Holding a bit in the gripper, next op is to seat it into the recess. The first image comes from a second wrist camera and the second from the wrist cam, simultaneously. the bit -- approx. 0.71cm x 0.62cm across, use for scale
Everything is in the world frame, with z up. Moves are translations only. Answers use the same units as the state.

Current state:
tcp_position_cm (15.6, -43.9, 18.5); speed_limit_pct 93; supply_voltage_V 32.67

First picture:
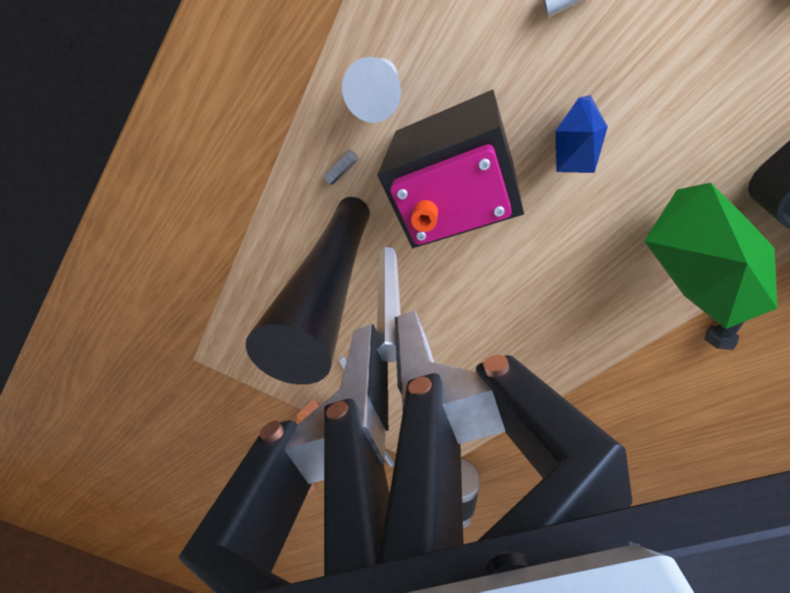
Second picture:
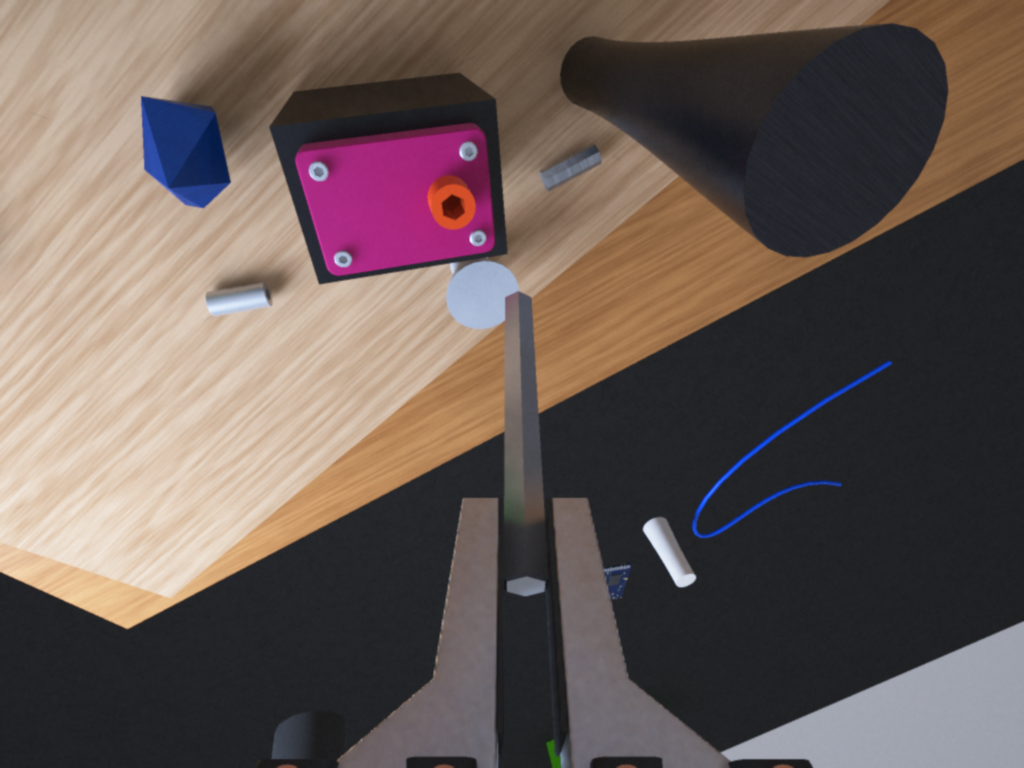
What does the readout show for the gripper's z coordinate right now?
18.5
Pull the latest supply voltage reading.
32.67 V
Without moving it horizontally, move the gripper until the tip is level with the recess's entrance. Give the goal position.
(15.6, -43.9, 14.4)
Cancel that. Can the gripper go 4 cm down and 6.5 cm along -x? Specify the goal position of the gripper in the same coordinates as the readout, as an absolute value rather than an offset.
(9.1, -43.9, 14.5)
